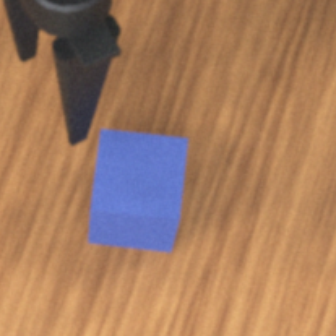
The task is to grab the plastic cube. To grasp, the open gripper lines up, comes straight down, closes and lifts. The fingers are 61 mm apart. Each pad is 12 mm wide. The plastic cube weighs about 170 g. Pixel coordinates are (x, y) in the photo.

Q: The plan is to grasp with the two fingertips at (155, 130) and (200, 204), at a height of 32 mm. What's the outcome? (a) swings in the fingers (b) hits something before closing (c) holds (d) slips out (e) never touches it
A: d
